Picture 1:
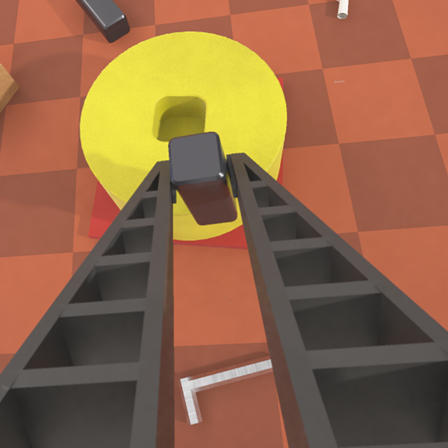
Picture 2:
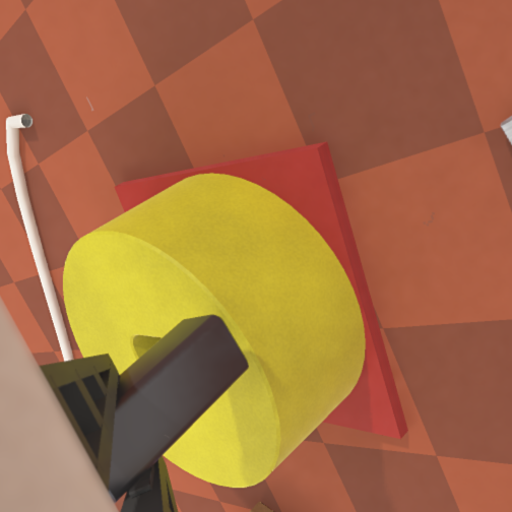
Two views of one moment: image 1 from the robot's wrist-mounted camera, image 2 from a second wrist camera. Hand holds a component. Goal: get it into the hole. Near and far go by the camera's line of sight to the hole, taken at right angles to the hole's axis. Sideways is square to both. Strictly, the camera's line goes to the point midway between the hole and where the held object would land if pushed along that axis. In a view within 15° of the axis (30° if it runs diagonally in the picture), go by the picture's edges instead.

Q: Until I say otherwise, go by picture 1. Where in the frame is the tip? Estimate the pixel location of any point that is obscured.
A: [215, 204]
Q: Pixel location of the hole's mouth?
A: [179, 117]
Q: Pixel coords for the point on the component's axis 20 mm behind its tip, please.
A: [207, 185]
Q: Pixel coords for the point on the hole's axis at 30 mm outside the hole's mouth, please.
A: [168, 78]
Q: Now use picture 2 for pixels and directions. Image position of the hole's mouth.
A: [162, 369]
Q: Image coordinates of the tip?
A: [216, 342]
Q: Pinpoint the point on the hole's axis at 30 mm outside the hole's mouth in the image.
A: [83, 429]
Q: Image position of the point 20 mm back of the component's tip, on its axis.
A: [158, 396]
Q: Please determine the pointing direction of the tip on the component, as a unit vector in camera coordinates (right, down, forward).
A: [0.65, -0.57, 0.49]
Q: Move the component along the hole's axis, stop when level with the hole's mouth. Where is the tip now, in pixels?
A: [238, 324]
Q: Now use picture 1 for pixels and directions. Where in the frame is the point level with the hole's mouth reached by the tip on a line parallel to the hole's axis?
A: [216, 211]
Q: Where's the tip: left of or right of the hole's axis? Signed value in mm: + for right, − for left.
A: 6.3
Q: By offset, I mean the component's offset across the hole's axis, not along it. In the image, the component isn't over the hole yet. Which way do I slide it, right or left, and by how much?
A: Left, 6.3 mm
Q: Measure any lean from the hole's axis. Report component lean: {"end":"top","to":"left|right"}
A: {"end":"top","to":"left"}
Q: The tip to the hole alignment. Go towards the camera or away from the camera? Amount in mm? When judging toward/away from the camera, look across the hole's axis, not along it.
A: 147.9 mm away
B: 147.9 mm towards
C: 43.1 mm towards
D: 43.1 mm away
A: D
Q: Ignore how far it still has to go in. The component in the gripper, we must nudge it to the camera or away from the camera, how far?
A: Away from the camera, 43.1 mm.
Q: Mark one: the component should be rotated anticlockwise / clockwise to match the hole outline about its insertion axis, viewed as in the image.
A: clockwise
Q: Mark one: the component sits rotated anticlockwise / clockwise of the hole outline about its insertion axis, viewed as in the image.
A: anticlockwise
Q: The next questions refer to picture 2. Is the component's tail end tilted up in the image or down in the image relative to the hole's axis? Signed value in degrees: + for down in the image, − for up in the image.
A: 4.3
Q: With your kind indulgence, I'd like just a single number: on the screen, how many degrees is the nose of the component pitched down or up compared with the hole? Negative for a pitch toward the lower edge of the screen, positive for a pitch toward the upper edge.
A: +4.3°
